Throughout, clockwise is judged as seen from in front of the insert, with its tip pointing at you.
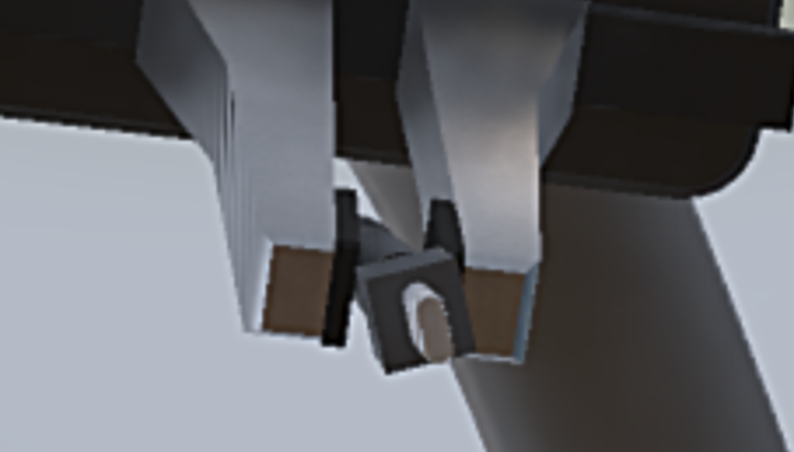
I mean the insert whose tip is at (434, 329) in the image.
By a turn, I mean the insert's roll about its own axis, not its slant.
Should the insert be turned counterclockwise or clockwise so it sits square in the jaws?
Clockwise
